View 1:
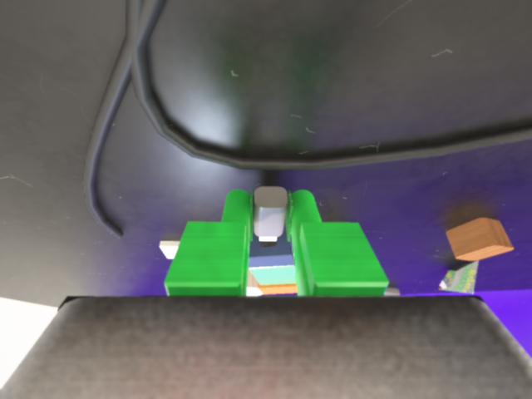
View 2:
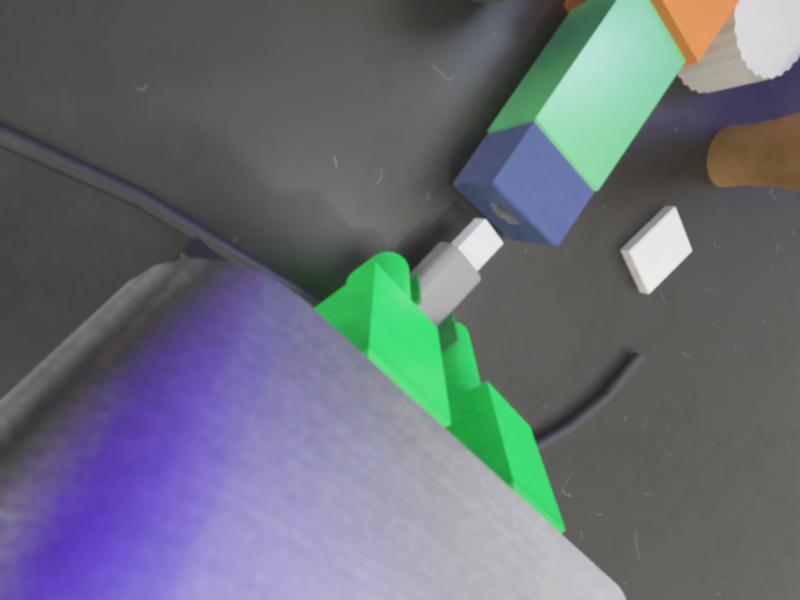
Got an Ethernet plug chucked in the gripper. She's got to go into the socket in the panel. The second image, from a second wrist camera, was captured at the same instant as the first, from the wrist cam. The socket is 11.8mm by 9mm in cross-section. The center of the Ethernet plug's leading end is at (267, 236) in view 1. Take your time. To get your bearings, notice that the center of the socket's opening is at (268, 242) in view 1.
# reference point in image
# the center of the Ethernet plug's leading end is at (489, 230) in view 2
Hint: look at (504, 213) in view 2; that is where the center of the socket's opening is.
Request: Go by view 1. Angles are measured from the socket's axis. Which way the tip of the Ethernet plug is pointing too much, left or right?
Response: It points too much to the left.
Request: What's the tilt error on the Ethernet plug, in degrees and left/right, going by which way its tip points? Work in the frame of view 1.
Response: 9° left
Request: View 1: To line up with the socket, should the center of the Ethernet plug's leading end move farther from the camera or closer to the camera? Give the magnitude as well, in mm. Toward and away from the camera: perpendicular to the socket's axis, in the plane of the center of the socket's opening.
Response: closer, 1.1 mm
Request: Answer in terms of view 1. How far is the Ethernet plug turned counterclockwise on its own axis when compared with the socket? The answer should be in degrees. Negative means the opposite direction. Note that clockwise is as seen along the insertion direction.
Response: -1
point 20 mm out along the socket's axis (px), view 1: (264, 231)
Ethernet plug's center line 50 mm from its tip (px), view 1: (270, 200)
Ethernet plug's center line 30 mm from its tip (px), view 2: (432, 290)
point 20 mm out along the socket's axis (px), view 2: (472, 260)
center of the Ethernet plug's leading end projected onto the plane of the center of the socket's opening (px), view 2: (501, 212)
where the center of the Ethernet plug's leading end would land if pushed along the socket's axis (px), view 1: (269, 240)
